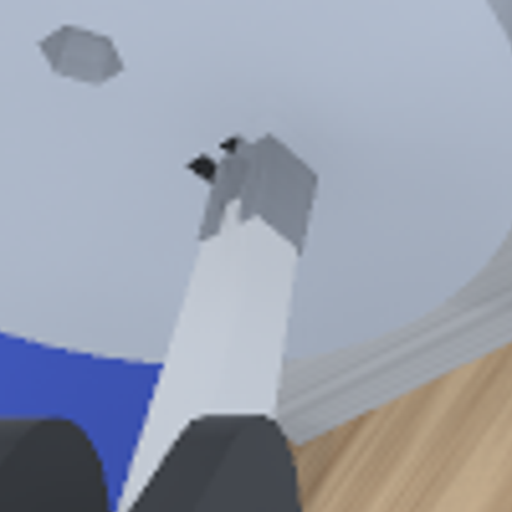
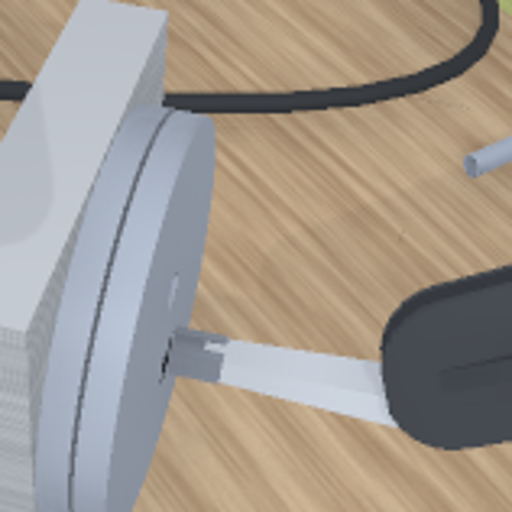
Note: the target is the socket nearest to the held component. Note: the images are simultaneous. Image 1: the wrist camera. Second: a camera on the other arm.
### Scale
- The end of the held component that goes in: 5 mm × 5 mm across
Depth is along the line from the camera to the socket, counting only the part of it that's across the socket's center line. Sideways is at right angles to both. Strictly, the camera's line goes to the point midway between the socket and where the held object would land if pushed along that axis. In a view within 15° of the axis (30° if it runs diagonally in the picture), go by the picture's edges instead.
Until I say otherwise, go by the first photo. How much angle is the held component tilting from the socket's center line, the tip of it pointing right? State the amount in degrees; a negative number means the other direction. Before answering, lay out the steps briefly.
Tip at (268, 165)
20 mm back along its center line: (218, 384)
If it were straight, that would be at (214, 386)
The difference has a component of 3.7 px right
At about 15.88 px/mm, that's 3.7 / 15.88 = 0.2 mm
Its tail end leans asin(0.2 / 20) = 1° that way, so its tip points left
So: -1
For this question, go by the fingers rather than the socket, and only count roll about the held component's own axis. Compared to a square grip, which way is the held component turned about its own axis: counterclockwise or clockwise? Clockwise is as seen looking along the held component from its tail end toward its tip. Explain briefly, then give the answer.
Across its tip, its midline runs from (244, 145) to (292, 186)
Square in the fingers, that would run from (261, 141) to (276, 189)
So it's rolled about 30° counterclockwise
So: counterclockwise
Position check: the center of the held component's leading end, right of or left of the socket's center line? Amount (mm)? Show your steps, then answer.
Tip at (268, 165), socket at (241, 171)
Gap along the axis ≈ 0.2 mm
Pushed straight in, it lands at (269, 163)
Its miss has a component of 25.2 px right
Scale that way ≈ 14.34 px/mm
Offset = 25.2 / 14.34 = 1.8 mm
So: right, 1.8 mm
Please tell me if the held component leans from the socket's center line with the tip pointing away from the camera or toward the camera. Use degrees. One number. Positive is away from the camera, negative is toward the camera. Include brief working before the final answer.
If it were straight, the held component would be seen about 48° from end-on
It's seen about 47° from end-on
Its tail end leans 48 - 47 = 1° toward the camera, so its tip points away from the camera
So: +1
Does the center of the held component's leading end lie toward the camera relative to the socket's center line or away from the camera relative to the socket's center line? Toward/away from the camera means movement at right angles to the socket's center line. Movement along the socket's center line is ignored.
toward
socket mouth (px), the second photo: (166, 358)
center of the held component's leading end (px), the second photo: (171, 349)
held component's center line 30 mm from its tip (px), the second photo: (374, 391)
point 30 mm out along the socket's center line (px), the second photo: (371, 404)
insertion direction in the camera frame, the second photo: [-0.96, -0.20, 0.21]
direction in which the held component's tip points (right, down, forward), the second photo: [-0.96, -0.19, 0.20]
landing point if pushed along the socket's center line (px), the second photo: (170, 349)
